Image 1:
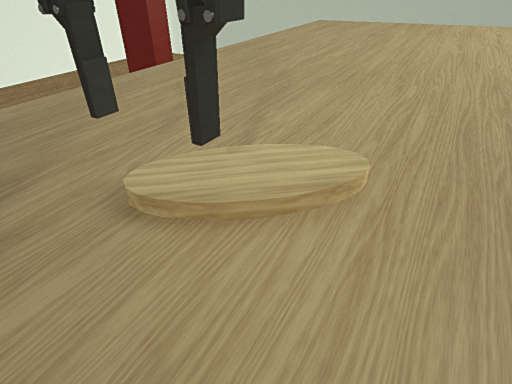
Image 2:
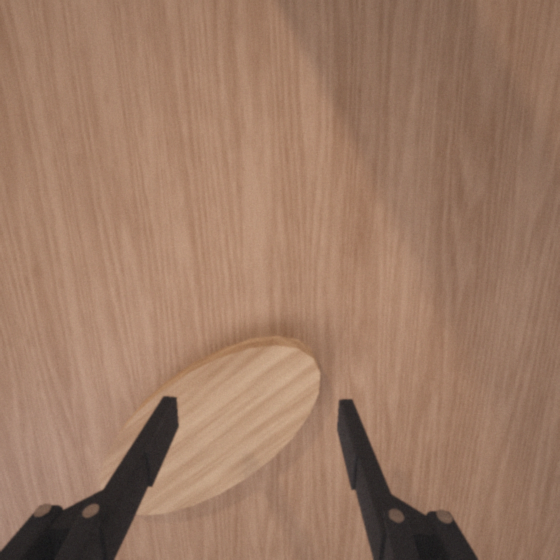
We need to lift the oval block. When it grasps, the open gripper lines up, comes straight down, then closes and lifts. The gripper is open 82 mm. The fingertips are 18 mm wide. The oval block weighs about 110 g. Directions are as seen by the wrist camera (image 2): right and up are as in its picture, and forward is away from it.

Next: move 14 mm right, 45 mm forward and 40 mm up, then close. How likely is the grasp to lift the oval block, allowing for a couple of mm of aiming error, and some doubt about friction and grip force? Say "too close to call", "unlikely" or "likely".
unlikely
